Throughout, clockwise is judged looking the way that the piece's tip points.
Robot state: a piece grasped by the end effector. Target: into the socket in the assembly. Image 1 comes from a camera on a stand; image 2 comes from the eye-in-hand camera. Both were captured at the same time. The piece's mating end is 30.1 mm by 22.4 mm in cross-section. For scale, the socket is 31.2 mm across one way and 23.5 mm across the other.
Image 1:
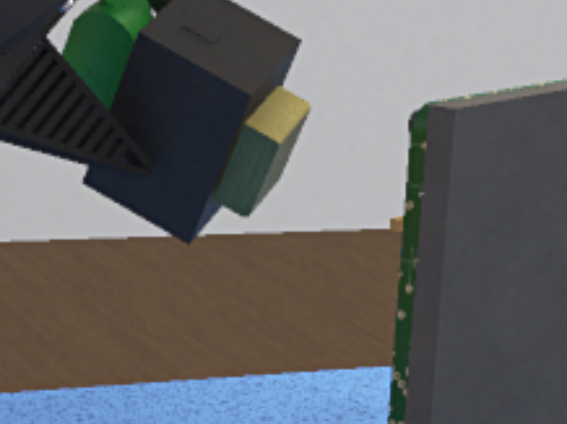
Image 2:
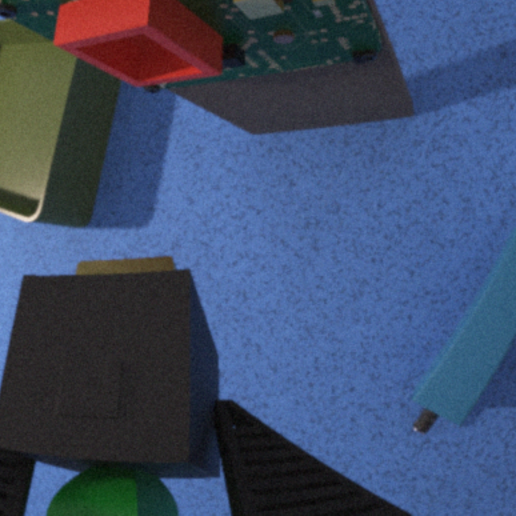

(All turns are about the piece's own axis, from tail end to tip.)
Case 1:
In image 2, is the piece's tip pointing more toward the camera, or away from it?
away
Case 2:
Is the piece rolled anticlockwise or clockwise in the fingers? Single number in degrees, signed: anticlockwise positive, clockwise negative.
18.0
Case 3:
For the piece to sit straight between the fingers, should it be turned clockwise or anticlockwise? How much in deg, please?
clockwise, 18.0°
